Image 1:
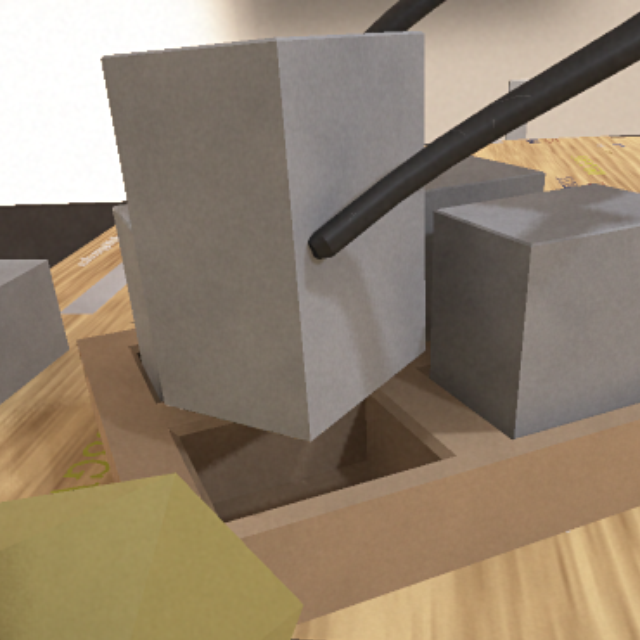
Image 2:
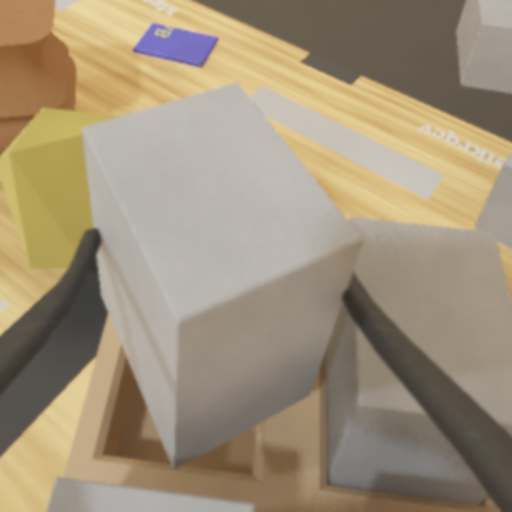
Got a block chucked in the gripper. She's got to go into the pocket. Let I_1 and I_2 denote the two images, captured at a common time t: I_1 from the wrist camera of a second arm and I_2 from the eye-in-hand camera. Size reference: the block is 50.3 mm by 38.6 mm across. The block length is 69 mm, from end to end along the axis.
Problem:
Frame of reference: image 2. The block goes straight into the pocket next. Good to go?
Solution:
Not yet. Tilt the block's back end 2.1° left, pivoting on its lower end. Turn it 34.3° clockwise, as seen from its back end. Move the block 2.2 mm left and 1.8 mm farther from the camera. Then slide it straight in.
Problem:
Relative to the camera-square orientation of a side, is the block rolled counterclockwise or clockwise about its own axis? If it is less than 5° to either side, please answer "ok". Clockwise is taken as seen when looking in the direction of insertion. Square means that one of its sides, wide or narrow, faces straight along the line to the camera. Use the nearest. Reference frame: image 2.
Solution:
Counterclockwise
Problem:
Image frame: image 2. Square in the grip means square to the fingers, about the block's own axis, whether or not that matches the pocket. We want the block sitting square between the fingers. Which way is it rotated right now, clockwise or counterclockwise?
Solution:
Right now it's rotated counterclockwise, by 27.7°.
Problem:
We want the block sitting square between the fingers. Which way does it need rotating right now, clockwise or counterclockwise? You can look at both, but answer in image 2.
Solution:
It needs rotating clockwise, by 27.7°.
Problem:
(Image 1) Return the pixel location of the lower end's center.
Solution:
(301, 377)
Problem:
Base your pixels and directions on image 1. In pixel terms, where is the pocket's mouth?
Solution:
(303, 441)
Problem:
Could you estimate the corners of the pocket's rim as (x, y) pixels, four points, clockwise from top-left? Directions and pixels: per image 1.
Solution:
(177, 429), (365, 383), (444, 453), (221, 517)
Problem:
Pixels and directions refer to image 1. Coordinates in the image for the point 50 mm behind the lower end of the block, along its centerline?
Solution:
(281, 148)
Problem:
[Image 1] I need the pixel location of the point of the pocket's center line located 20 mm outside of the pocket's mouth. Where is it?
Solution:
(298, 364)
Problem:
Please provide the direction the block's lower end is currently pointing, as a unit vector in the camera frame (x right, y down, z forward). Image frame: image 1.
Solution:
[0.07, 0.89, 0.45]
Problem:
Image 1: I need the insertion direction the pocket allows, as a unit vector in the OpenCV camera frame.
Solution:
[0.06, 0.87, 0.48]
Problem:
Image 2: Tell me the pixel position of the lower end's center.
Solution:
(200, 344)
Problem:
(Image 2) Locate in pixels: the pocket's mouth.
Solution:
(192, 364)
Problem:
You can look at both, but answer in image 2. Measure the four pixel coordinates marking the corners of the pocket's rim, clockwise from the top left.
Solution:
(143, 278), (267, 293), (254, 472), (101, 452)
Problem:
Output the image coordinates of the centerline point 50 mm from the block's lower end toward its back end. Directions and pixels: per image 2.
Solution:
(209, 234)
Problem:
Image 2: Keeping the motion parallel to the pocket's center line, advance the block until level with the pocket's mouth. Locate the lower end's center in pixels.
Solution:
(200, 370)
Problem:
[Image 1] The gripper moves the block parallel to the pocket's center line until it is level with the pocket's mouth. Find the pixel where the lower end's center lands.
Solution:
(305, 434)
